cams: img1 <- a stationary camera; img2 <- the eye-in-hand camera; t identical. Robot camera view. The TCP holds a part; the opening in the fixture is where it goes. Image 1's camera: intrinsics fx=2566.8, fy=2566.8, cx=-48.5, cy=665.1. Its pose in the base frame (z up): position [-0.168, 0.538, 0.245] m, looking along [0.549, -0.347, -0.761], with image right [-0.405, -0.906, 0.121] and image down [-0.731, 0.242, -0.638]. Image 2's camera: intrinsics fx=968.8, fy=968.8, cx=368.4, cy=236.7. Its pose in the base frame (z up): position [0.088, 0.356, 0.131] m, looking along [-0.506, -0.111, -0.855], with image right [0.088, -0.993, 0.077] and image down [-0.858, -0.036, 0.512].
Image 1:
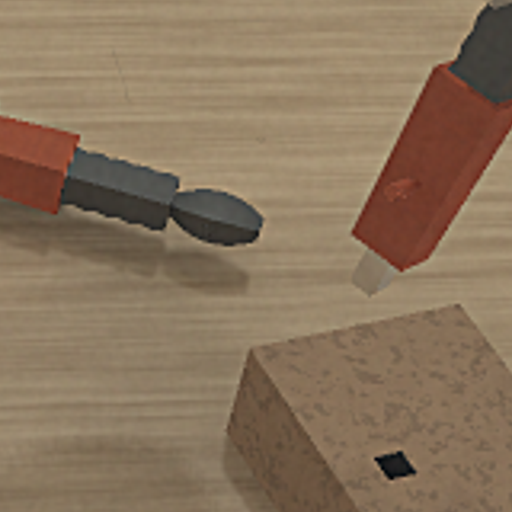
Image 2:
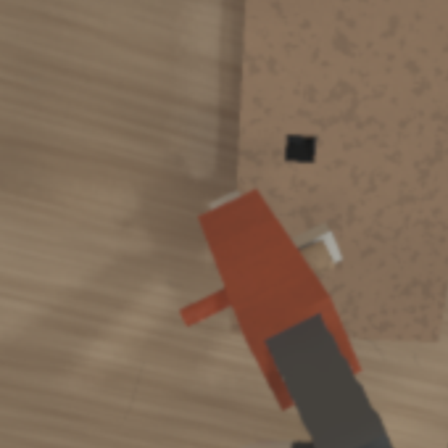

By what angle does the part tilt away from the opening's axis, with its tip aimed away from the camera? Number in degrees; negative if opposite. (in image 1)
-13
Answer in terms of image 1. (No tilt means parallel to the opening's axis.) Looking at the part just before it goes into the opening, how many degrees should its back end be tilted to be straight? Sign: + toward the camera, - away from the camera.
+13°
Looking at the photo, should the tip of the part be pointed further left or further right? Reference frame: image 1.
It should be pointed further right.
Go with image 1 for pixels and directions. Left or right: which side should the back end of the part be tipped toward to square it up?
Left
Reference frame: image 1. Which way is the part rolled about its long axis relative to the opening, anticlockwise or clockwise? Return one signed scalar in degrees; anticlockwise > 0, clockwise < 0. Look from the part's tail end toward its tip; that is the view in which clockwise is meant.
24
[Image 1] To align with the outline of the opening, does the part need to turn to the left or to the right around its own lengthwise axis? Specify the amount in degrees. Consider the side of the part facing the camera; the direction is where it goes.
Left, 24°
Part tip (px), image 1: (366, 287)
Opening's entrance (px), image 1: (395, 465)
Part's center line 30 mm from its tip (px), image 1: (475, 95)
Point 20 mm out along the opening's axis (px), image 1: (432, 361)
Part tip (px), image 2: (227, 205)
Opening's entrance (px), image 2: (300, 149)
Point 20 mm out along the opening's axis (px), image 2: (303, 213)
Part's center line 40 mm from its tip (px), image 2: (333, 409)
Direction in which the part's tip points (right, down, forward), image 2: [-0.35, -0.47, 0.81]
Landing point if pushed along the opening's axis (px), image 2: (237, 106)
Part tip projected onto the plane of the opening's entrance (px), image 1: (314, 448)
